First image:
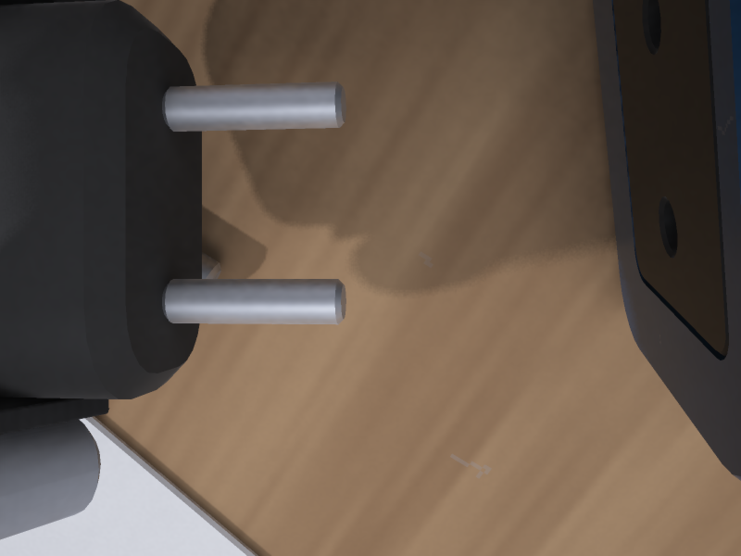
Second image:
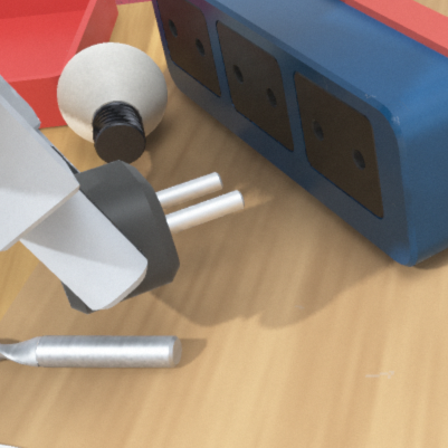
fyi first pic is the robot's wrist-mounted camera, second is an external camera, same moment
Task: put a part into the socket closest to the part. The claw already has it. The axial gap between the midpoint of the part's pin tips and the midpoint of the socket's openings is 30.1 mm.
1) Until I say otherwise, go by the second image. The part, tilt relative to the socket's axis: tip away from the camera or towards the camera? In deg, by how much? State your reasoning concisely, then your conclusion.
If it were straight, the part would be seen about 72° from end-on
It's seen about 80° from end-on
Its back end leans 80 - 72 = 8° away from the camera, so its tip points towards the camera
So: Towards, 8 degrees

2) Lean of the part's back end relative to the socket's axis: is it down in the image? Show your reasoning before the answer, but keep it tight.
Tip at (230, 189)
20 mm back along its center line: (145, 219)
If it were straight, that would be at (149, 224)
The difference has a component of 6.2 px up in the image
At about 4.5 px/mm, that's 6.2 / 4.5 = 1.4 mm
Its back end leans asin(1.4 / 20) = 4° that way, so its tip points down in the image
So: No

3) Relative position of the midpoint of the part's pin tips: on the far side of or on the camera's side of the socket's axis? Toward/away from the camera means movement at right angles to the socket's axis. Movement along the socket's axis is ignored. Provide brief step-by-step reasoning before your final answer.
The second image: tip at (230, 189), socket at (337, 144)
The first image: tip at (343, 203), socket at (659, 127)
Let g be the gap along the axis, d the offset away from the second image's camera, and s the offset downward in the second image
s ≈ -0.2 mm
In the second image it looks 26.5 mm out along the axis: 0.91 g + 0.4 d = 26.5
In the first image it looks 2.1 mm across the axis (down is positive): -0.89 d + 0.46 s = 2.1
Solving: g = 30.2 mm, d = -2.5 mm
So: Camera's side

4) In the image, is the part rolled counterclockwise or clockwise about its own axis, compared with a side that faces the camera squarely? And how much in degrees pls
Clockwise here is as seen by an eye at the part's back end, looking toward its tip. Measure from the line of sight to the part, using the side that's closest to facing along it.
Clockwise, 18 degrees

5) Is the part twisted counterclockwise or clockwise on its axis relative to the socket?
Counterclockwise

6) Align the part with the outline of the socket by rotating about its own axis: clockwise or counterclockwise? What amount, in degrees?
Clockwise, 15 degrees

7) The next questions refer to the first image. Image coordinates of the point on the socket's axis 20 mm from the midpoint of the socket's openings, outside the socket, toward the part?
(444, 163)

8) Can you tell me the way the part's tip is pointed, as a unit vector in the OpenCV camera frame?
[0.99, 0.00, -0.11]

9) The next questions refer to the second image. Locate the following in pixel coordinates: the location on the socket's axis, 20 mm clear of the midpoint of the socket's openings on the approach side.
(266, 174)

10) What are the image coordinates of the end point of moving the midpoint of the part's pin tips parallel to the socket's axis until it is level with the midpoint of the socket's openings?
(340, 141)

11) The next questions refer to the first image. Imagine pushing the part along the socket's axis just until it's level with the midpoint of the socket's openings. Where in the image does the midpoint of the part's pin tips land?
(666, 150)
